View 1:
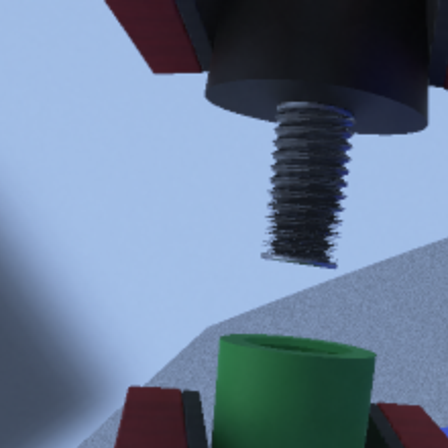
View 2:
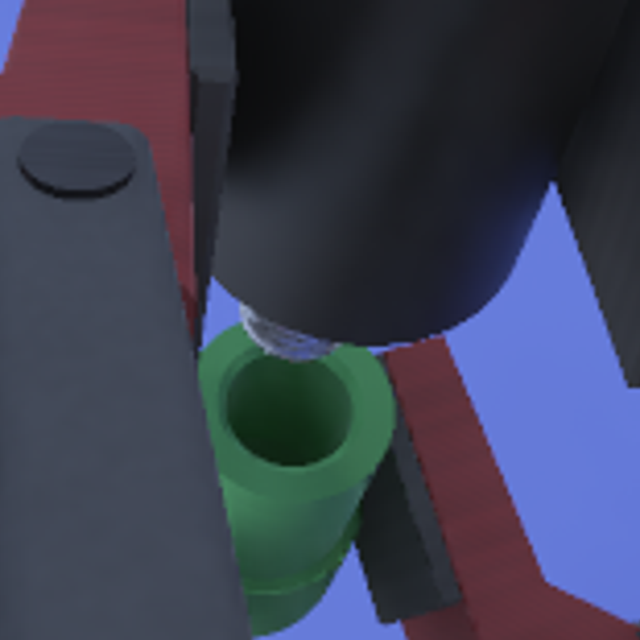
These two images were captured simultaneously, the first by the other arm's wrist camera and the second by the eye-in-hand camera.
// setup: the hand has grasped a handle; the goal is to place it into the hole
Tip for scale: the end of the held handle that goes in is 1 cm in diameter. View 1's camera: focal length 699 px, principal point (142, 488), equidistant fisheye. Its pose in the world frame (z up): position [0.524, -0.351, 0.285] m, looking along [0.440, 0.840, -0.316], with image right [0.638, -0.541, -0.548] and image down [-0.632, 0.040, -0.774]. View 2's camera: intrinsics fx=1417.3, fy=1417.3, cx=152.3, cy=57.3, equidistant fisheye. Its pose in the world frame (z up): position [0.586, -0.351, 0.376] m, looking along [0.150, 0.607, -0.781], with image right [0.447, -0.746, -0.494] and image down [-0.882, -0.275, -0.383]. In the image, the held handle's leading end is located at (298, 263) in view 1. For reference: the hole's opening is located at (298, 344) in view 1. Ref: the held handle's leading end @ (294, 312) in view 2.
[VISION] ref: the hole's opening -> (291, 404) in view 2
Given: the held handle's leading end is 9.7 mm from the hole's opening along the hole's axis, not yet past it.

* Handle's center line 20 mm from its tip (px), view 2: (349, 178)
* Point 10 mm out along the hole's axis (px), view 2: (309, 351)
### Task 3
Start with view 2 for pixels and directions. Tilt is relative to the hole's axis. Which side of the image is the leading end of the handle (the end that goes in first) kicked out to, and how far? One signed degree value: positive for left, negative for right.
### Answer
3°
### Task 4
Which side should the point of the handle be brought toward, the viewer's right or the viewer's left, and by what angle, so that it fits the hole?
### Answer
The viewer's right, 3°
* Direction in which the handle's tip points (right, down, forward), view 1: [-0.10, 0.93, 0.35]
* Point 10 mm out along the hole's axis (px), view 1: (305, 261)
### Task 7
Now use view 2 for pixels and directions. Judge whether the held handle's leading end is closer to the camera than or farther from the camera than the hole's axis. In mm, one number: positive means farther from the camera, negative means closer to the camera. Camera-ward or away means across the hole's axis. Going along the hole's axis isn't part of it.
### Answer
3.3
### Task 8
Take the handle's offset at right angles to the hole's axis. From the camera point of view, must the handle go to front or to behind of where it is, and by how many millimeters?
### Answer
To front, 3.3 mm
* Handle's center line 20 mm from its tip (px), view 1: (316, 107)
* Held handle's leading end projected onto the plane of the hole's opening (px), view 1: (292, 340)
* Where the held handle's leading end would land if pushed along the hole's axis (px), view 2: (277, 365)
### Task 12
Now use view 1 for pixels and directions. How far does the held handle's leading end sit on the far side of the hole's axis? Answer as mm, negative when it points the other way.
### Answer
3.9
